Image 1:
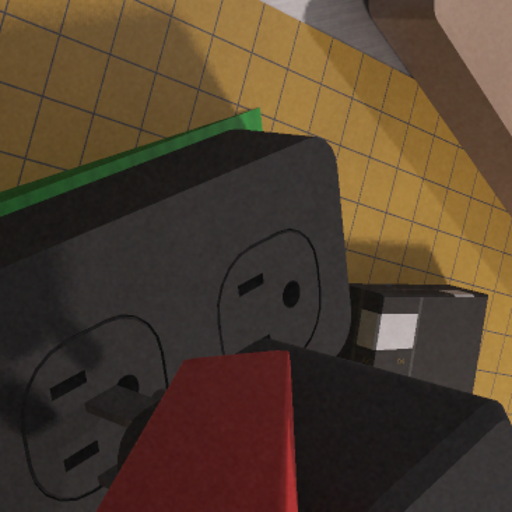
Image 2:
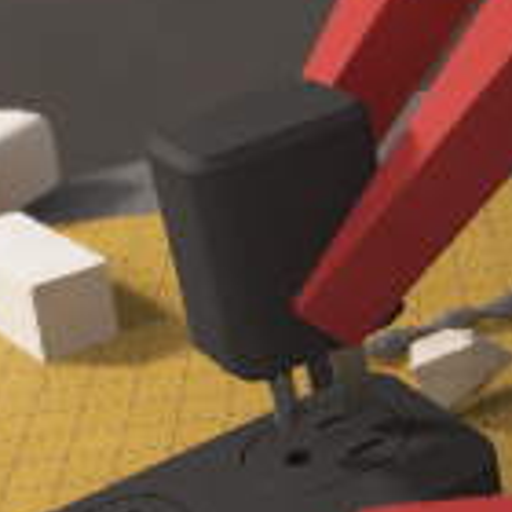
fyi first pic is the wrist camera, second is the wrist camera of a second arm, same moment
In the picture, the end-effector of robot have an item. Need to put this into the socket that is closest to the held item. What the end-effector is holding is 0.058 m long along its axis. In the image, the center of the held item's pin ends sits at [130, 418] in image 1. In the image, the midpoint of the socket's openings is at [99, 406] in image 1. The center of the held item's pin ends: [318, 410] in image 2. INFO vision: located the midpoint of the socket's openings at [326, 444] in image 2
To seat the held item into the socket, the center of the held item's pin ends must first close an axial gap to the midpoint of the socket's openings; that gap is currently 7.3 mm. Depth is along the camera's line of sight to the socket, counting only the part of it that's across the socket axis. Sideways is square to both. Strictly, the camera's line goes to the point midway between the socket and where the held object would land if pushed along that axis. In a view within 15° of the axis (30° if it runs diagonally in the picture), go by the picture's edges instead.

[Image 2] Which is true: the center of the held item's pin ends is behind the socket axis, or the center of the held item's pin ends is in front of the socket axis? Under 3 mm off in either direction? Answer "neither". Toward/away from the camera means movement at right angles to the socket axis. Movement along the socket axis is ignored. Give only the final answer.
neither
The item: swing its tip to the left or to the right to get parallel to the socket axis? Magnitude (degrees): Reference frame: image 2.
0°
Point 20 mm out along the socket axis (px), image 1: [187, 440]
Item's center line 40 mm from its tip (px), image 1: [333, 497]
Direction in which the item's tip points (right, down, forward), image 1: [-0.75, -0.11, 0.65]
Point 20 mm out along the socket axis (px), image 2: [306, 350]
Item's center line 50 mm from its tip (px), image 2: [264, 160]
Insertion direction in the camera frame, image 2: [0.15, 0.91, 0.39]
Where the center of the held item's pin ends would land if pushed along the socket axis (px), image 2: [325, 444]
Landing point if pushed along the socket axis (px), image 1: [100, 407]
